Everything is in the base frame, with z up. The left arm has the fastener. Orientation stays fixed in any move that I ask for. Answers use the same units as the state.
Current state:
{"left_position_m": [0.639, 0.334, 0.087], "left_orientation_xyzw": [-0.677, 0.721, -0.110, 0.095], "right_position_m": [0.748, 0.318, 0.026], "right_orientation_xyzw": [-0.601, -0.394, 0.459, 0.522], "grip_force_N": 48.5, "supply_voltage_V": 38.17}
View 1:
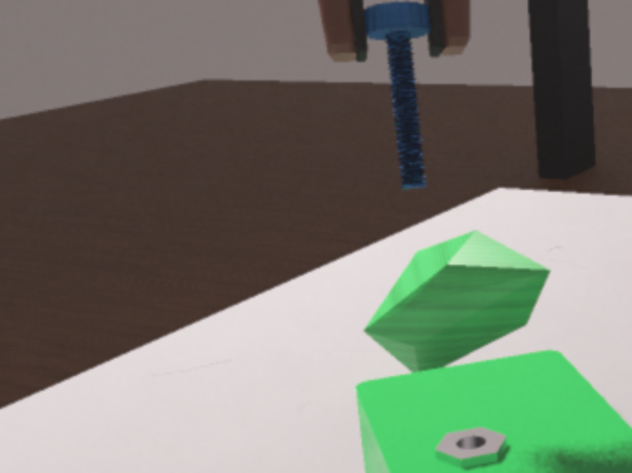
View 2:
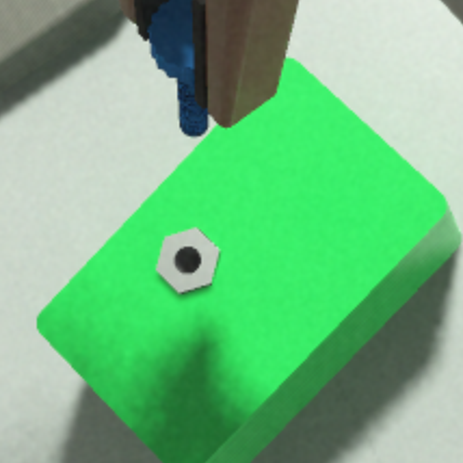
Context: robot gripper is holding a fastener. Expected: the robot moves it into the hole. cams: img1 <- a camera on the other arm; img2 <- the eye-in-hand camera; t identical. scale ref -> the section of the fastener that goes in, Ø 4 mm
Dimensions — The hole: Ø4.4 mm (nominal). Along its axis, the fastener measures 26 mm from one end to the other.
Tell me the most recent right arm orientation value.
[-0.601, -0.394, 0.459, 0.522]
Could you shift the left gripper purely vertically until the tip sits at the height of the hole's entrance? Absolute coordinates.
[0.639, 0.334, 0.052]
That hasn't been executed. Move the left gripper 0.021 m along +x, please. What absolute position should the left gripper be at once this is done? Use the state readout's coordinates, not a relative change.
[0.660, 0.334, 0.087]
